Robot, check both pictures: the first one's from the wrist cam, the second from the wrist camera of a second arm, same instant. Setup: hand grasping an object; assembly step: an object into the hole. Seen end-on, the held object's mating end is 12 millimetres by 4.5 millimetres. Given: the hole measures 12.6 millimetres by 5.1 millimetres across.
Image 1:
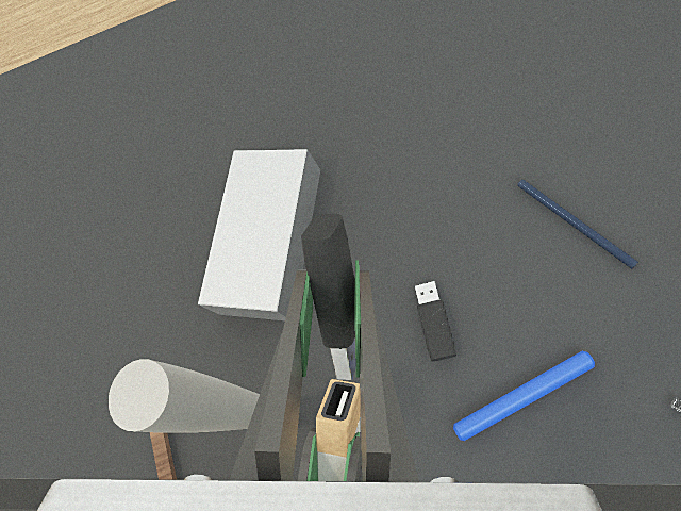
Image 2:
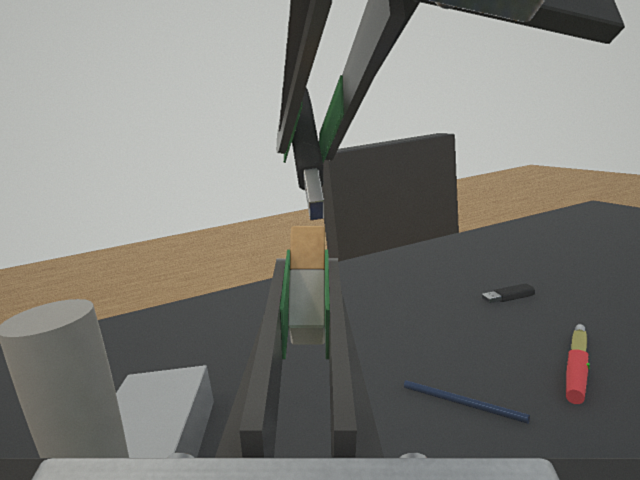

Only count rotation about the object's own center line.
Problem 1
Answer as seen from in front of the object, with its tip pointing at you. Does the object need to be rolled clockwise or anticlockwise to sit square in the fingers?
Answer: clockwise
